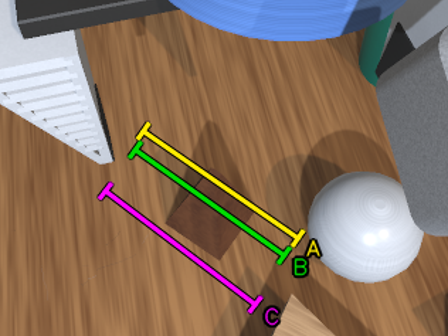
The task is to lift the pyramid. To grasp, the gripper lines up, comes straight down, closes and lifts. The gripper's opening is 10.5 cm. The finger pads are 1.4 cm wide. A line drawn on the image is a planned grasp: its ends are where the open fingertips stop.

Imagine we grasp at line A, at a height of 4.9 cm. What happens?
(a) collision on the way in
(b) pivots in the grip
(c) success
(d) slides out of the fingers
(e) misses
c
